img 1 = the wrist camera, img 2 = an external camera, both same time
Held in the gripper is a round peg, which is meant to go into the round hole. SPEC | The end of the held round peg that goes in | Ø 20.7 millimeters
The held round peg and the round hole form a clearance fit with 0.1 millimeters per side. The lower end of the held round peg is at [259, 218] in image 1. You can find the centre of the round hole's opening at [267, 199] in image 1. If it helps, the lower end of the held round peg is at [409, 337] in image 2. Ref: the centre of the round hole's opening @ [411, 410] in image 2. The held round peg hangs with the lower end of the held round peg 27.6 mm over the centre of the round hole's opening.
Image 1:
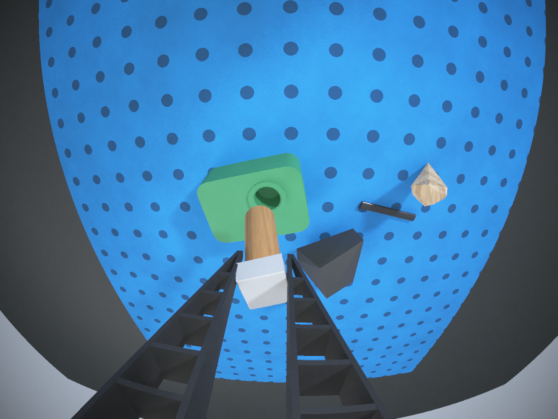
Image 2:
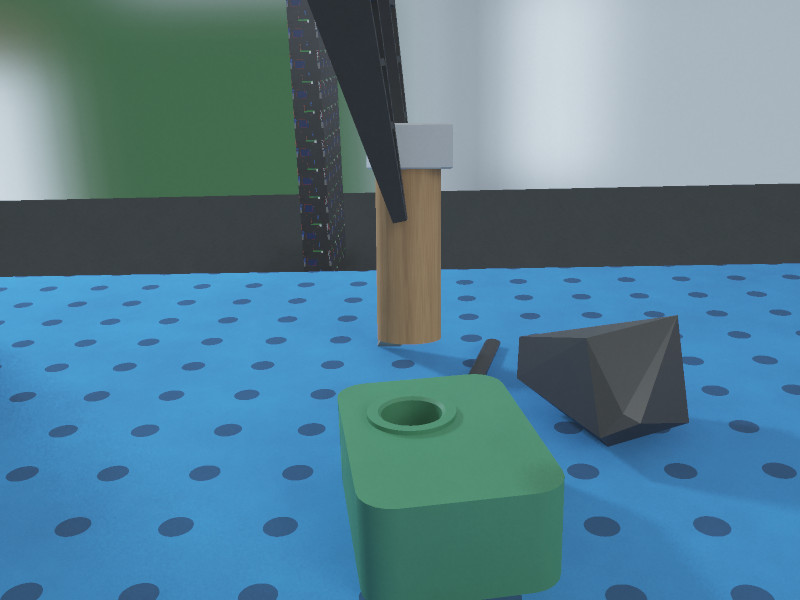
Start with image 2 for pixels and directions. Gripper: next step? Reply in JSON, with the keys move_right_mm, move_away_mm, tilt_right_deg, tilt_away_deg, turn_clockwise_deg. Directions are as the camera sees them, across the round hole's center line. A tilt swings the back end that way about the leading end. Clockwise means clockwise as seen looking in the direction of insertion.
{"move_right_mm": 0.1, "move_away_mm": 3.3, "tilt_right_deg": -1, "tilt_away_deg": -8, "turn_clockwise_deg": 0}
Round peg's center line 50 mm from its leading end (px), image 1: [263, 268]
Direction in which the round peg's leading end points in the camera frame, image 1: [-0.11, -0.53, 0.84]
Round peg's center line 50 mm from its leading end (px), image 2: [408, 181]
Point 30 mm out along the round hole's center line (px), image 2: [409, 327]
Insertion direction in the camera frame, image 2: [0.03, 0.95, 0.30]
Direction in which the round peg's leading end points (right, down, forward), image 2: [0.01, 0.99, 0.17]
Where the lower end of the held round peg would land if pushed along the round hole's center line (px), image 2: [411, 414]
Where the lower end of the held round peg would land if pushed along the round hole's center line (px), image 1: [263, 199]

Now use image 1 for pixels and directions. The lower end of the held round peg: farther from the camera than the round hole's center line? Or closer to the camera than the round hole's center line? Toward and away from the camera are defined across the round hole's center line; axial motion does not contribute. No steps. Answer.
Farther
